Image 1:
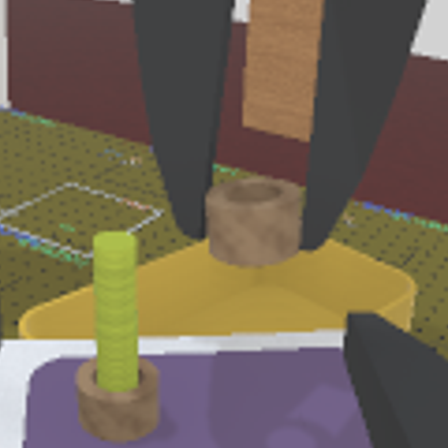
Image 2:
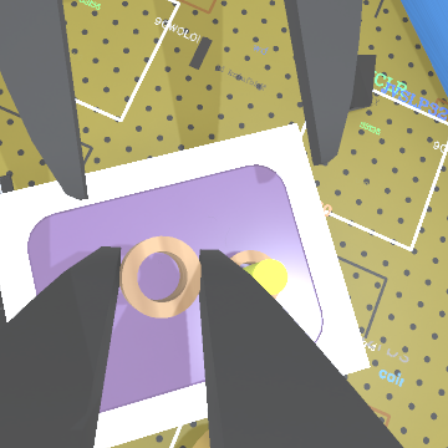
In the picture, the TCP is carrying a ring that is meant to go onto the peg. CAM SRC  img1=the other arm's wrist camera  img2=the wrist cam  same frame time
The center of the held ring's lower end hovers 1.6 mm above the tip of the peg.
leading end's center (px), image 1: (255, 247)
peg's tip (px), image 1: (114, 240)
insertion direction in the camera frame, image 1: [-0.06, 0.92, 0.39]
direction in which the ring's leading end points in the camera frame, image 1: [0.06, 0.94, 0.33]
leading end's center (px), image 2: (156, 275)
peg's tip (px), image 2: (270, 276)
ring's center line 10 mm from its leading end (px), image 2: (161, 276)
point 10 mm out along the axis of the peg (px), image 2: (277, 275)
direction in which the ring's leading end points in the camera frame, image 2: [-0.22, 0.16, 0.96]
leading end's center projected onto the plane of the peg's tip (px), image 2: (156, 276)
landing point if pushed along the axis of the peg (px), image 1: (255, 254)
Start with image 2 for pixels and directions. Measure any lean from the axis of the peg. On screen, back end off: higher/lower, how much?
Lower, 3°
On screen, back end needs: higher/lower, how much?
Higher, 3°
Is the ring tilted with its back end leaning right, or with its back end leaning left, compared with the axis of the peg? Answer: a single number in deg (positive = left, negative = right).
-7
